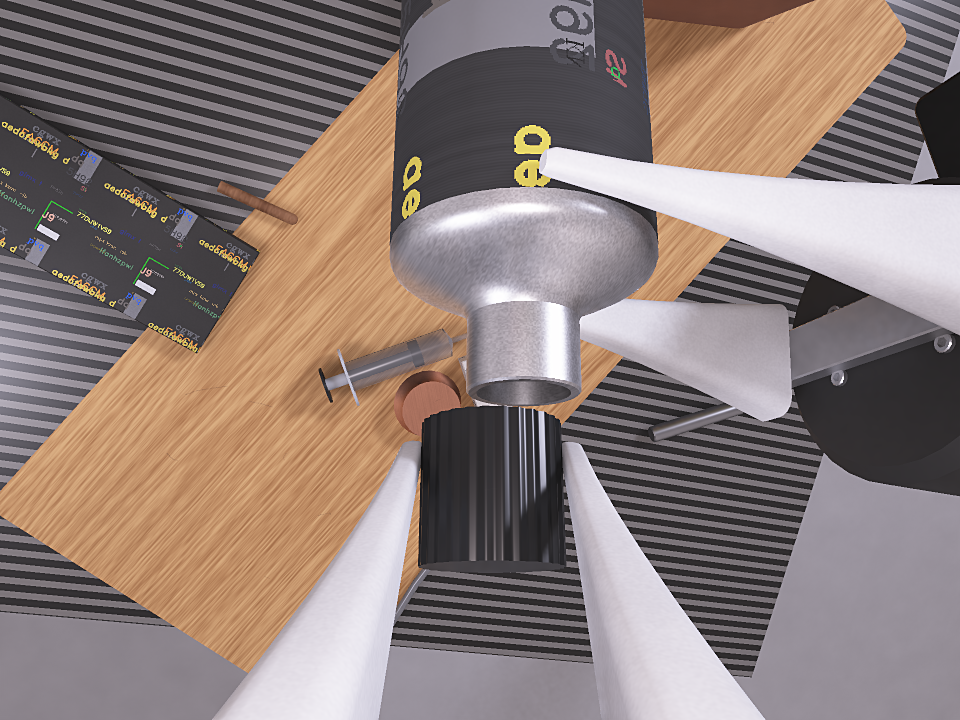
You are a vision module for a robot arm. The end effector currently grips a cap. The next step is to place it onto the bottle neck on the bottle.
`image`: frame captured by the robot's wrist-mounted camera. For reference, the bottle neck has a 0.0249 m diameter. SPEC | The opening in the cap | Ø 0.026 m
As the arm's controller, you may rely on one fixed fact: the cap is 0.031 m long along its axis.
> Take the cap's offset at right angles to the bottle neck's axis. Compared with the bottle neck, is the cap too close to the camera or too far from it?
Too far
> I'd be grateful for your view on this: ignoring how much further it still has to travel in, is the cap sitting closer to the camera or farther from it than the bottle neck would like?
farther
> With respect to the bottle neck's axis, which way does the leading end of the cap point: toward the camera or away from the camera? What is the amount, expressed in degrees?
Away, 3°
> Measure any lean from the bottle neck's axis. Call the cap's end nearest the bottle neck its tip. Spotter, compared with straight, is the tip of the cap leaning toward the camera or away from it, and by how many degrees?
Away from the camera, 3°
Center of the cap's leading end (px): (491, 425)
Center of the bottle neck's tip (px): (523, 393)
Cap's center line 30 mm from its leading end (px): (492, 564)
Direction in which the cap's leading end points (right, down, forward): [0.00, -0.94, 0.34]
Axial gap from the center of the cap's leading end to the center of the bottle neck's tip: 5.5 mm
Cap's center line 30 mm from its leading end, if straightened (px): (490, 564)
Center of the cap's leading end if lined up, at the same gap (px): (523, 418)
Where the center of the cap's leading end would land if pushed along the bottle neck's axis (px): (491, 401)
